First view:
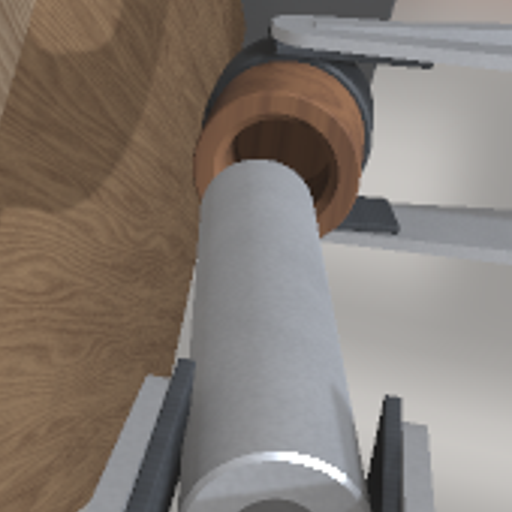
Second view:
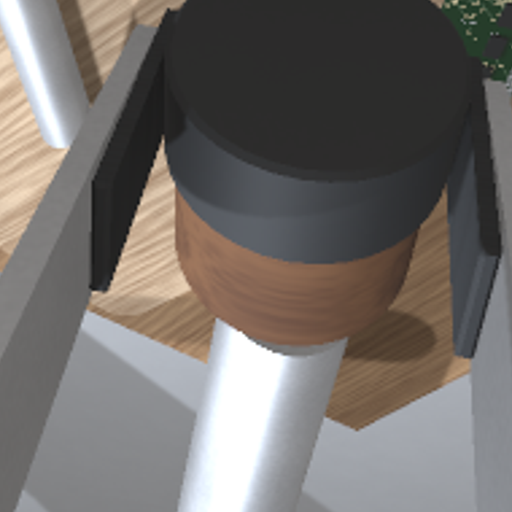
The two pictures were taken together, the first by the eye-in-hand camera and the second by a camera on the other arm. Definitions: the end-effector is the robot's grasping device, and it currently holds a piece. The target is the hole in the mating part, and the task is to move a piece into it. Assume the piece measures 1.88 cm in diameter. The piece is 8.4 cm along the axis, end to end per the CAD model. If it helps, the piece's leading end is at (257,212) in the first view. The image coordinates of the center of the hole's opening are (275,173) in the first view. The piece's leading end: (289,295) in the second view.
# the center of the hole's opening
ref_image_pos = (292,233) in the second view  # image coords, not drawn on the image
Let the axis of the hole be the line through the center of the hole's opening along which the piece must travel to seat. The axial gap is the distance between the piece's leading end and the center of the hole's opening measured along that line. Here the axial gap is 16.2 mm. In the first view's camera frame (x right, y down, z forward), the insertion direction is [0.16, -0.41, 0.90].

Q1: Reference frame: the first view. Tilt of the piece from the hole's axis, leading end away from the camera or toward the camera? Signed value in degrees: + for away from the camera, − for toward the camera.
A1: 5

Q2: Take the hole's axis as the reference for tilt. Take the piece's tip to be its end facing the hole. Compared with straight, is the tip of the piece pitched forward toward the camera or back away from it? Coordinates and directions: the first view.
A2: The tip is pitched back away from the camera.

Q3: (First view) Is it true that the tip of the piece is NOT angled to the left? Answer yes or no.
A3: no

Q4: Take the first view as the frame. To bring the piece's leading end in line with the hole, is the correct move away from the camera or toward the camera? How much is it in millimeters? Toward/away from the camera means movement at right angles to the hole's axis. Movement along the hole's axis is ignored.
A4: Toward, 1 mm

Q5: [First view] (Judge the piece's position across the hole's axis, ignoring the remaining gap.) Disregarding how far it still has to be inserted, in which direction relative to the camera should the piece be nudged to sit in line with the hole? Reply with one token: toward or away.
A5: toward

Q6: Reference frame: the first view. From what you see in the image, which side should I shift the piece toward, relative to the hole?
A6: The right
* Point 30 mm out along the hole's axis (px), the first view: (254,246)
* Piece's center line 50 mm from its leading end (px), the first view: (265,361)
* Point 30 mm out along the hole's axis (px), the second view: (275,353)
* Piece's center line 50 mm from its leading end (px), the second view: (239,494)
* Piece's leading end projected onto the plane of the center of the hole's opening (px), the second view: (299,226)
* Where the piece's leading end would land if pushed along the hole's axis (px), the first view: (267,175)
